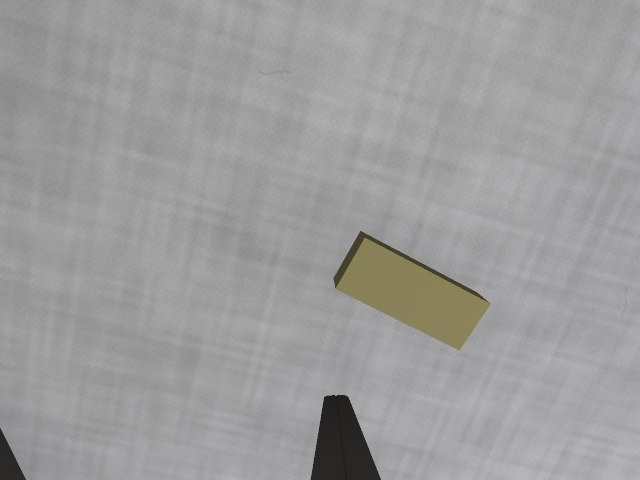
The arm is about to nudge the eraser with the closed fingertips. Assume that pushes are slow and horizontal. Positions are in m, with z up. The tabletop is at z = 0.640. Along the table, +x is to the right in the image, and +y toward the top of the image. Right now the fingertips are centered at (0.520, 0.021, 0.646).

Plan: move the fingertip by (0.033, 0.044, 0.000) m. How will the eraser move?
It slides, and turns counterclockwise by about 30° (seen from above).
